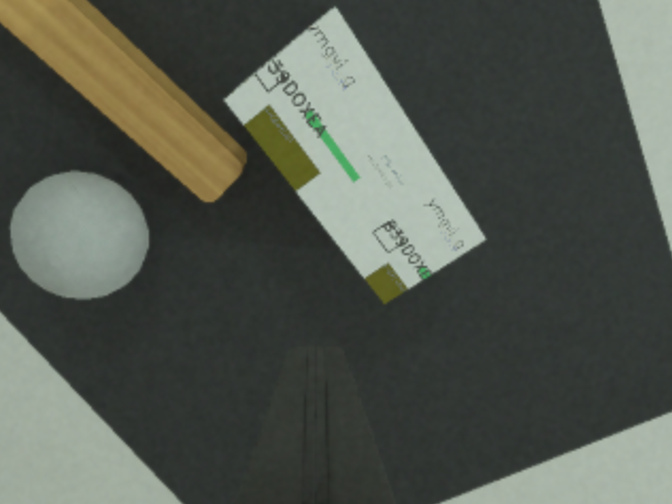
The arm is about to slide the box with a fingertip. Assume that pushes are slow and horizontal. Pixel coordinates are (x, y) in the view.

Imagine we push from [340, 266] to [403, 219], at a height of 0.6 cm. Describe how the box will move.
It slides, and turns counterclockwise by about 25° (seen from above).

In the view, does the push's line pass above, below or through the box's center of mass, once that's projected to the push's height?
Below it

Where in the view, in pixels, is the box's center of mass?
[358, 156]

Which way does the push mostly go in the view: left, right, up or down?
right
